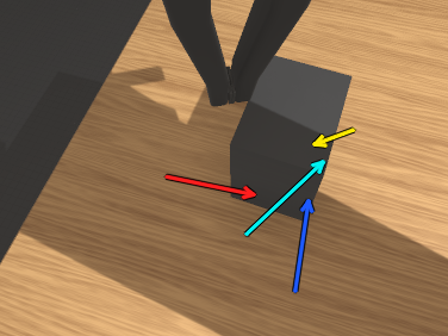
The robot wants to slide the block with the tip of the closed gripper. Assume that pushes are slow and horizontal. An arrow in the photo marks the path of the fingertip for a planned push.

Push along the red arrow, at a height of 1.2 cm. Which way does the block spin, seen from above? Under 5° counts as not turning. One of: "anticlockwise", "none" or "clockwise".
anticlockwise
